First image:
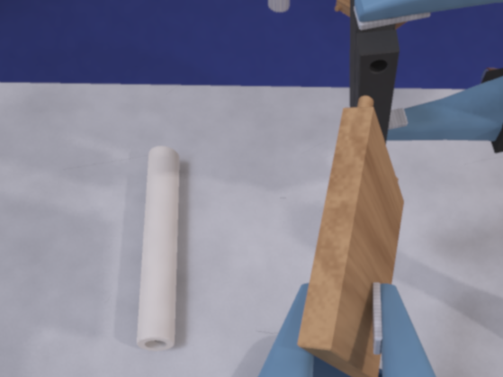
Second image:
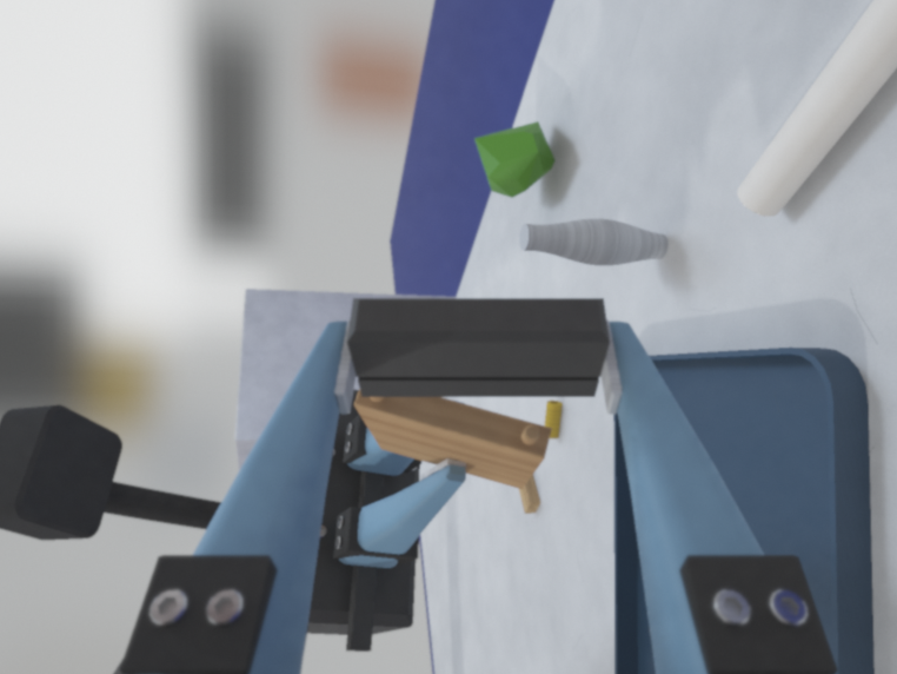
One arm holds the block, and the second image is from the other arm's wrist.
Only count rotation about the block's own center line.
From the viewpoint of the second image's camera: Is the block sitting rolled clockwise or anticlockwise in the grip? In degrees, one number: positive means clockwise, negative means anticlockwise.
15.3
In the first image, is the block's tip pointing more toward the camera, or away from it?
away
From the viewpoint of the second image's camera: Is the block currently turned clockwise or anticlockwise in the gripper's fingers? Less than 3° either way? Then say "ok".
clockwise
